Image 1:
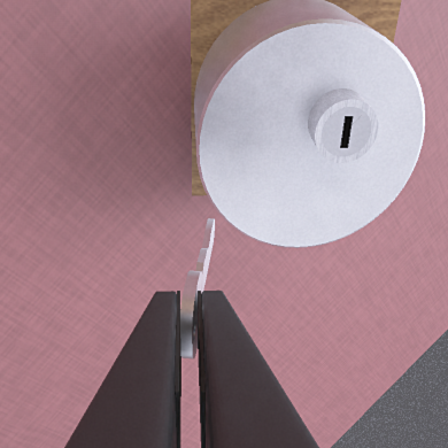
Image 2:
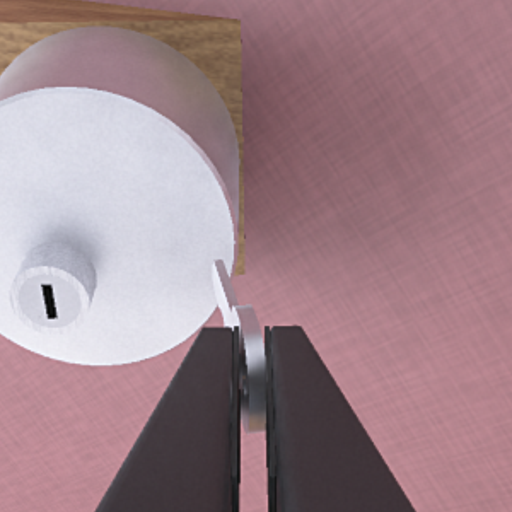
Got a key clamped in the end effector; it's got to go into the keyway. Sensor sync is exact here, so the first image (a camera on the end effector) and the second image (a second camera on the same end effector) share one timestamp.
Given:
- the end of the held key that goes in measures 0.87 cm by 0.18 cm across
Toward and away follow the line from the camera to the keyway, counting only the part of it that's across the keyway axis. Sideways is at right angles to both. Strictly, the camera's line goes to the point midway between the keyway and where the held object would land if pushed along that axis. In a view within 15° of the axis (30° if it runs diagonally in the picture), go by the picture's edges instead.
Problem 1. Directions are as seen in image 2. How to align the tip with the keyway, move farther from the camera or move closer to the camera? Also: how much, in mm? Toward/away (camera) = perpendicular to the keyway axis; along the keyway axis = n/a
Farther, 29.3 mm
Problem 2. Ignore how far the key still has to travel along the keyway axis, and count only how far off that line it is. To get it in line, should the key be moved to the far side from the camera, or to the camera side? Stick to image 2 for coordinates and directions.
To the far side from the camera, 29.3 mm.
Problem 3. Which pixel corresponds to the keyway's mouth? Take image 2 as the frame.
[49, 301]
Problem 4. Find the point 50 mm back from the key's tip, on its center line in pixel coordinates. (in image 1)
[186, 342]
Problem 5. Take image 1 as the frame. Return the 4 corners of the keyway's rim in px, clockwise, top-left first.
[344, 116], [353, 116], [348, 148], [339, 148]
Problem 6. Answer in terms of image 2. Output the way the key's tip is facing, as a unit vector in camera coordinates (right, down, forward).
[-0.16, -0.51, 0.85]
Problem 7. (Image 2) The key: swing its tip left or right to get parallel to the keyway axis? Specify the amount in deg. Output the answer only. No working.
Right, 7°
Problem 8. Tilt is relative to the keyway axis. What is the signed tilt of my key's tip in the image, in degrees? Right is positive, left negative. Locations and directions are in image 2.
-7°
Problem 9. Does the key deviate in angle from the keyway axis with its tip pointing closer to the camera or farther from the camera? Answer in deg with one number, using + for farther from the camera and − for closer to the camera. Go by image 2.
9
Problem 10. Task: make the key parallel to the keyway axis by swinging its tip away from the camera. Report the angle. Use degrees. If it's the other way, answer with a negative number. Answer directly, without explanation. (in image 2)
-9
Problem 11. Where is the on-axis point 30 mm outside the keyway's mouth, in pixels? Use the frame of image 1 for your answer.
[372, 169]
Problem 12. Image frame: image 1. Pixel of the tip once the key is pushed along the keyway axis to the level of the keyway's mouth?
[209, 192]
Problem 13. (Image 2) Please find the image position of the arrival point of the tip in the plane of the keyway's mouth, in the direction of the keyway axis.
[219, 227]
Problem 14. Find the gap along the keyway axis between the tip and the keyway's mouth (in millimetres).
21.3 mm
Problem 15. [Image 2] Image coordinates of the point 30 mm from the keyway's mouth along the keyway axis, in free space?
[23, 376]
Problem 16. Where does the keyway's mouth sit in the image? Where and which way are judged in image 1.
[346, 132]
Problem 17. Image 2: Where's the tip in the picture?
[217, 274]
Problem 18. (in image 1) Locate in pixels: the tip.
[211, 222]
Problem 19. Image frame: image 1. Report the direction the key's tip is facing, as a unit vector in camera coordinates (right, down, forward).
[0.15, -0.70, 0.70]
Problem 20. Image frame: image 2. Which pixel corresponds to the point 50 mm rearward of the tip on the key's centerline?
[257, 398]
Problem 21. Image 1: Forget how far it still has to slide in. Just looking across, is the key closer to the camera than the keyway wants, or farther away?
farther away
